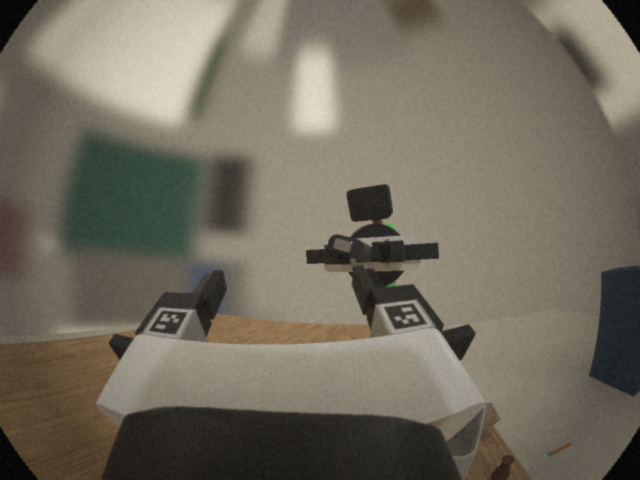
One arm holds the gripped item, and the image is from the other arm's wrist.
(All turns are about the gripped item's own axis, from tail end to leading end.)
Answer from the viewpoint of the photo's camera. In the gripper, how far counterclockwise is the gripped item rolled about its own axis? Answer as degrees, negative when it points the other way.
-17

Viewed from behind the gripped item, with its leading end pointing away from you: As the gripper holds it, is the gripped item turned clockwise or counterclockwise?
Counterclockwise
